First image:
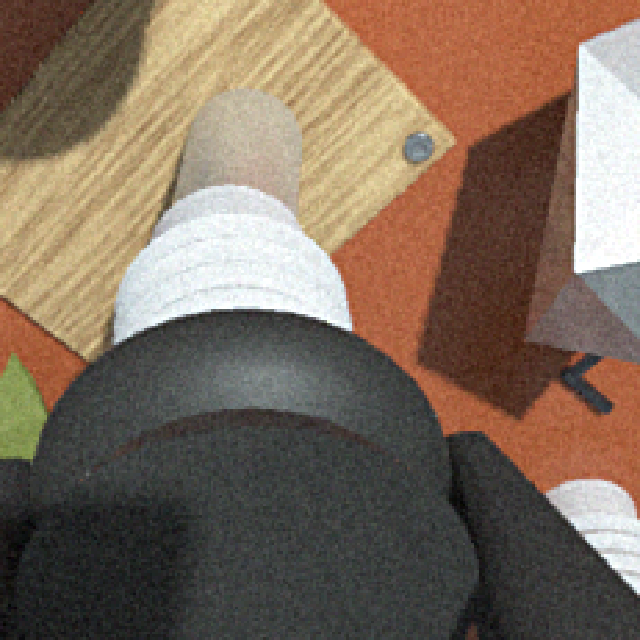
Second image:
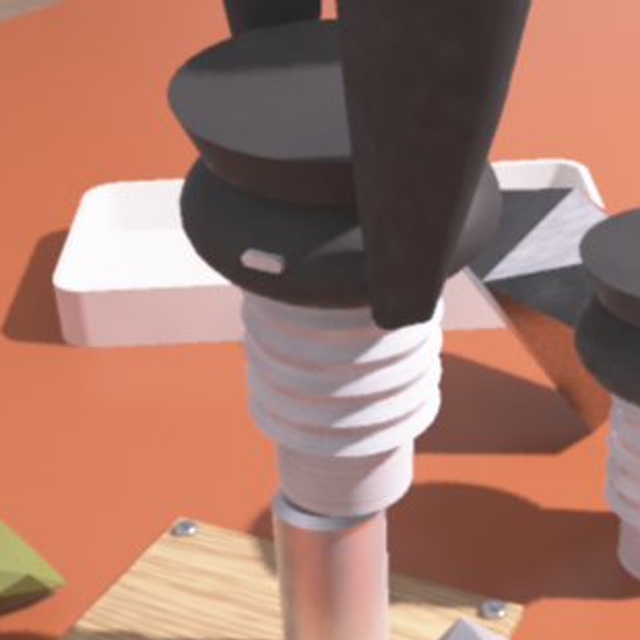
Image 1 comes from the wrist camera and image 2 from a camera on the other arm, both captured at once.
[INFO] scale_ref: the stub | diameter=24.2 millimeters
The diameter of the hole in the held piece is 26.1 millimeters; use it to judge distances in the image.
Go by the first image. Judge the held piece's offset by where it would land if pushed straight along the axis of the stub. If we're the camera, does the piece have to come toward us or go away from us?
away from us

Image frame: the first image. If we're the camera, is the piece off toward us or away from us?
toward us

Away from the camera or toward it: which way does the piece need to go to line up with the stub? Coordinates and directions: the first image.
away

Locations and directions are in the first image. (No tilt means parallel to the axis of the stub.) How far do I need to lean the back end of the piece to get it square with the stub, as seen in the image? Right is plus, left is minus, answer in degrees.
-6°
